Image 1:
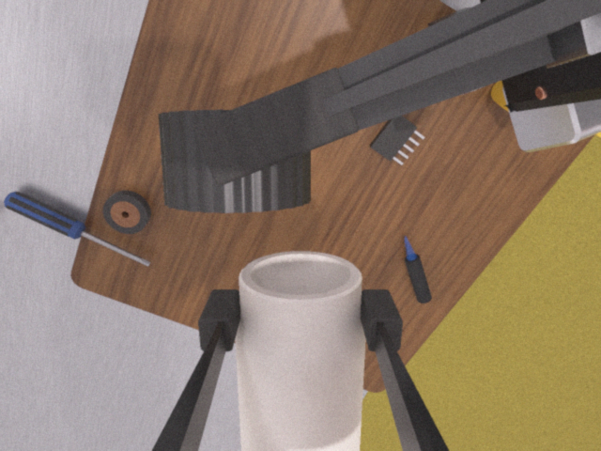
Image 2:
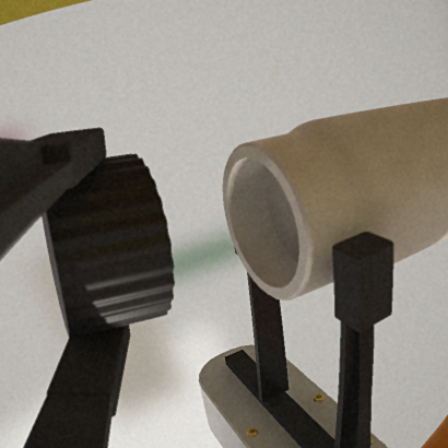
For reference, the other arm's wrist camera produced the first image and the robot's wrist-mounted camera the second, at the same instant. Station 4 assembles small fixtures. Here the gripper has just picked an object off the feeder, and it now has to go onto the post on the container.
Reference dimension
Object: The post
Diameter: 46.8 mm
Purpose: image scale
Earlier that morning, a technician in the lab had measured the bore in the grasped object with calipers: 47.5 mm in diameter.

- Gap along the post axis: 28 mm
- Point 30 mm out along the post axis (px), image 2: (161, 254)
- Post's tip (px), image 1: (300, 271)
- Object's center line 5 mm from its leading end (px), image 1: (239, 187)
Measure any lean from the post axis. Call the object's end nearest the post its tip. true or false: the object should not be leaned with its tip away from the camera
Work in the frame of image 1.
false
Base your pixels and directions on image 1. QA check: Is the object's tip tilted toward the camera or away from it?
The tip is tilted 5° toward the camera.
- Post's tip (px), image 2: (259, 224)
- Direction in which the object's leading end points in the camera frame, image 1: [0.00, 0.98, 0.20]
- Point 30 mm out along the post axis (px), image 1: (300, 195)
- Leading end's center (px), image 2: (144, 235)
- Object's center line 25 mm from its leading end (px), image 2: (65, 250)
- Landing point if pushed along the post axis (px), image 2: (225, 211)
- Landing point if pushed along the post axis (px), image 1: (242, 273)
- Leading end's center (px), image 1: (239, 200)
